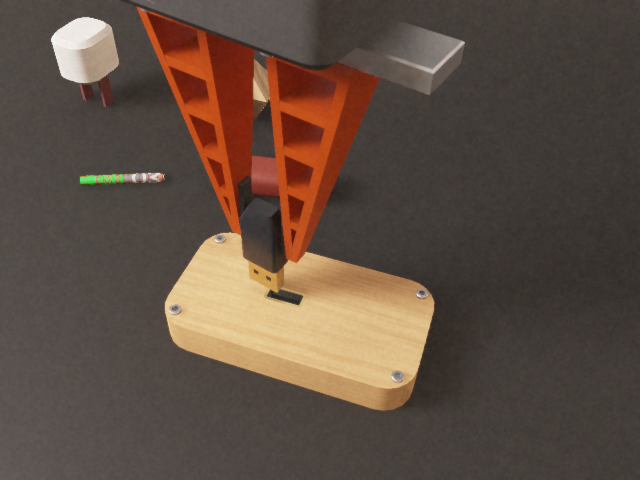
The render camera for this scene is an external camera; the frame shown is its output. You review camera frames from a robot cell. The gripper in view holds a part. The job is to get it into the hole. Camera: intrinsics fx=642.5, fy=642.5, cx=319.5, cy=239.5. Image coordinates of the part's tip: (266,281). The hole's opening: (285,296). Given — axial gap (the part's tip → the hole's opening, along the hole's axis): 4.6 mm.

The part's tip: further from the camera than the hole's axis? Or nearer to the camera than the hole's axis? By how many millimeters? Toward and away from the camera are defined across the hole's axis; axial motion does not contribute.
further, 3.1 mm

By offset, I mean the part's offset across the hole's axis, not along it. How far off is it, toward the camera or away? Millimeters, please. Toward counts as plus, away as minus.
-3.1 mm

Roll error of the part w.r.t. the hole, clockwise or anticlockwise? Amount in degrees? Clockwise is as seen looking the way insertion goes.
clockwise, 14 deg

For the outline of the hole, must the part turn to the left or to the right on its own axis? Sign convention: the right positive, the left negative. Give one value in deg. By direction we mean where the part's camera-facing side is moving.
14

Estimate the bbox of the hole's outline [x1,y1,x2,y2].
[266, 286, 303, 305]

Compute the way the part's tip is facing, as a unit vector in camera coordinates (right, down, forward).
[-0.03, 0.68, 0.73]

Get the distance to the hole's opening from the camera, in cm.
22.7 cm

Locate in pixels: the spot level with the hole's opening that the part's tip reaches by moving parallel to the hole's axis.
(267,289)

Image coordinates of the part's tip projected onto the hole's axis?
(285,287)
